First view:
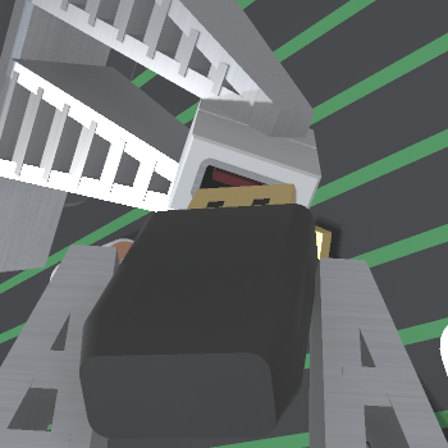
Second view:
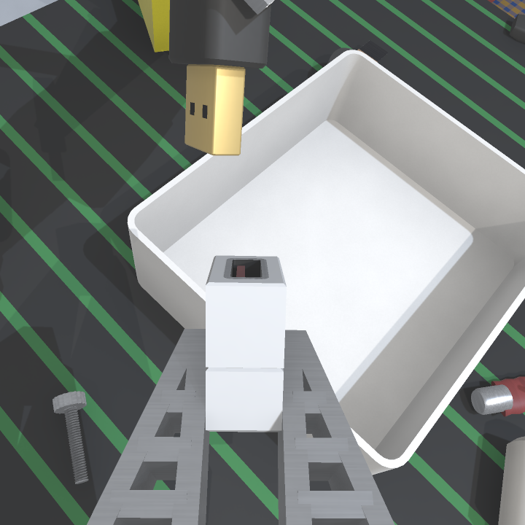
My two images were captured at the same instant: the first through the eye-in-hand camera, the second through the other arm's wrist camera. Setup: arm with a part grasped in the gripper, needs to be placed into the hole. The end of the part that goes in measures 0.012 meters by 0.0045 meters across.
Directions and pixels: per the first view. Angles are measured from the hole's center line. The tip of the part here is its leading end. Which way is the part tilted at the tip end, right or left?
Right
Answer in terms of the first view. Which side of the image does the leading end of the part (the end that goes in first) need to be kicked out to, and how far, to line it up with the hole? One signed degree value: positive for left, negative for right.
7°
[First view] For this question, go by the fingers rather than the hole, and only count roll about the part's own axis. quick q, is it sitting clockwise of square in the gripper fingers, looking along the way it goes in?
no
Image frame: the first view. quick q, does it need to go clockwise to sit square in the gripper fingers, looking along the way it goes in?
yes
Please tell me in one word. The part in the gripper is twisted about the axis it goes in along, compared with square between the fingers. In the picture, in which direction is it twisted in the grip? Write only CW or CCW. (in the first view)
CCW
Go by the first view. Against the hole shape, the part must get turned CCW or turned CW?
CW
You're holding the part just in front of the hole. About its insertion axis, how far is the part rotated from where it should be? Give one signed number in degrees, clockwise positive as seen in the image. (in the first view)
-25°
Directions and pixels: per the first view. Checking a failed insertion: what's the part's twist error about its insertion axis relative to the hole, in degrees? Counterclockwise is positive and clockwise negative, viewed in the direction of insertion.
25°
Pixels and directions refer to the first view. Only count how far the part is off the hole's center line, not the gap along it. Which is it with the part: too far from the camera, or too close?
Too close to the camera, 6 mm.
